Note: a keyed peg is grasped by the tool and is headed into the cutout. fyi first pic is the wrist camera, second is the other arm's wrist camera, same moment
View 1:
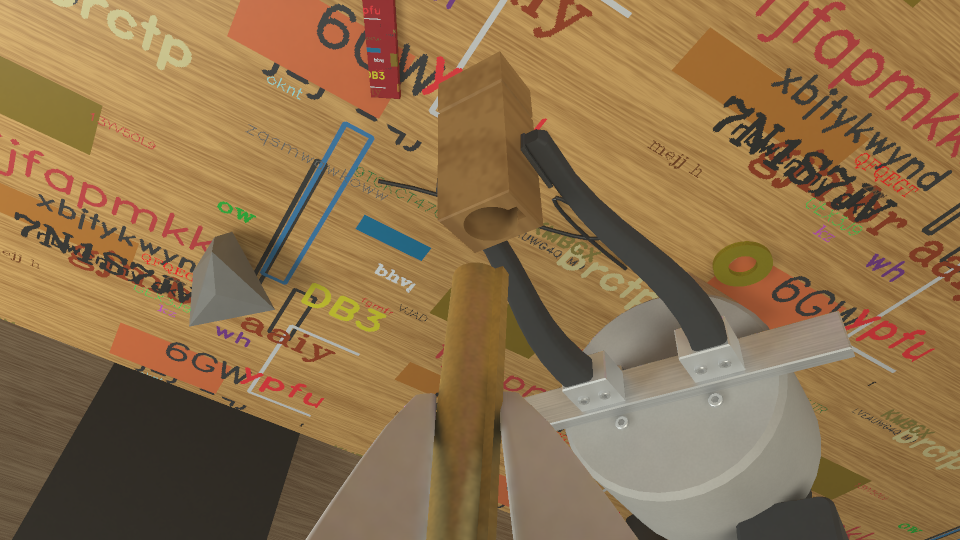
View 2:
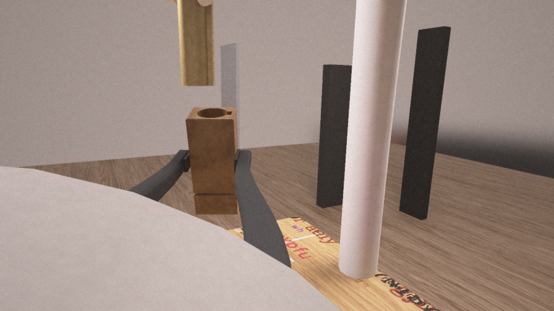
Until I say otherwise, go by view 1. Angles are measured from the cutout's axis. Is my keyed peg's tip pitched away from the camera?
Yes.
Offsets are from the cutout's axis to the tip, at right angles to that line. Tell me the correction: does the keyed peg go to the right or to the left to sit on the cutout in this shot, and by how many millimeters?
To the right, 4 millimeters
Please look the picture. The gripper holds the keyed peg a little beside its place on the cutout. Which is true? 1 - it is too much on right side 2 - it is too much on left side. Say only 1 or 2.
2
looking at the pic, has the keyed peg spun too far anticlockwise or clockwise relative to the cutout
clockwise
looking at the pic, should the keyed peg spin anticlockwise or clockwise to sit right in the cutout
anticlockwise
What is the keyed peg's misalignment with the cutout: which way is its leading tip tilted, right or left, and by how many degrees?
Right, 5 degrees
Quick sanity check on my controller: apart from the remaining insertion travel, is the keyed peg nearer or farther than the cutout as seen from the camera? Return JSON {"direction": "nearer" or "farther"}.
{"direction": "farther"}
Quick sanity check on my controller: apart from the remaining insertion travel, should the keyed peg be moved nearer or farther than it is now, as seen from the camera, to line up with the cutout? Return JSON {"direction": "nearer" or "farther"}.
{"direction": "nearer"}
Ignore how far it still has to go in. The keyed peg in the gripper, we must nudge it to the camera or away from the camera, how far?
To the camera, 4 mm.
